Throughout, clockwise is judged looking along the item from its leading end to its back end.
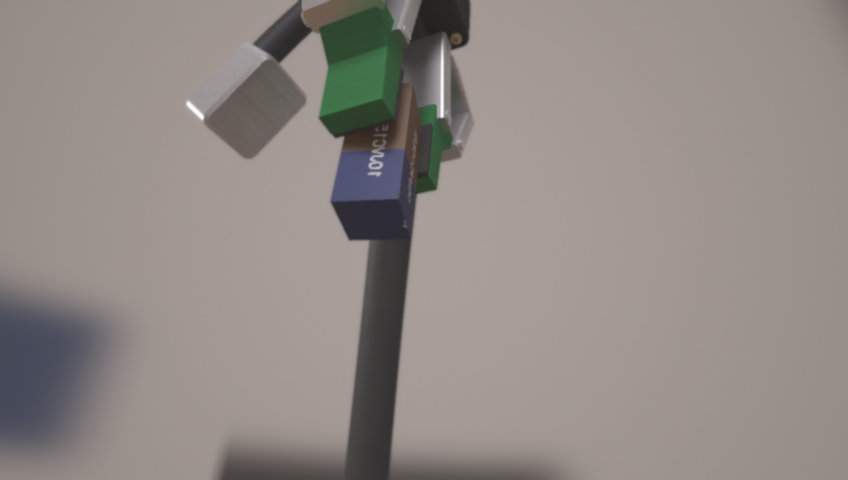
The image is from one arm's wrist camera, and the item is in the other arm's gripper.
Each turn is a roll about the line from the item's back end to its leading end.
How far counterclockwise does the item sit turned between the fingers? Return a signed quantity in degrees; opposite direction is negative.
-15
